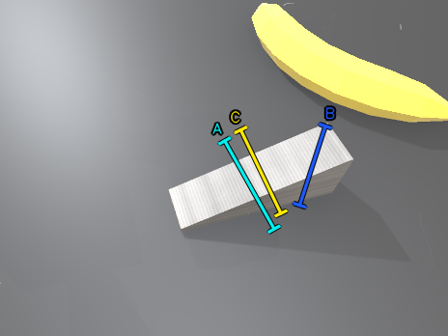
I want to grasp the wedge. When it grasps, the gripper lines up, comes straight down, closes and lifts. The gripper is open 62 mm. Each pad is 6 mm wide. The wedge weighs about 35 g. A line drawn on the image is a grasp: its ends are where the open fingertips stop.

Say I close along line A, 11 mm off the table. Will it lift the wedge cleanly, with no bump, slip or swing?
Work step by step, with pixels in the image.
Open fingertips: (224, 140) and (274, 229)
Way in: clear.
The fingers overlap it by 7 mm from their tips.
Width at the pads: 25 mm
Once gripped, the pads press on it about 5° from head-on.
Weight: about 35 g
Center of mass: (273, 177), 15 mm horizontally from the middle of where it's gripped
The pads can hold that.
Answer: Yes
